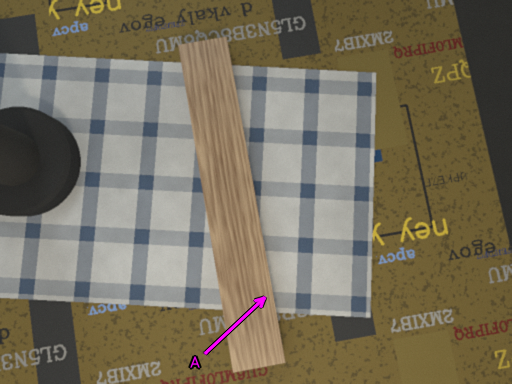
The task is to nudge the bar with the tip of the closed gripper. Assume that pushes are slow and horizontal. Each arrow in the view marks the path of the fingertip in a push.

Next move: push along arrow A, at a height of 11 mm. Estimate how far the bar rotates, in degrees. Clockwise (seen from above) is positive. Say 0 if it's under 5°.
-16
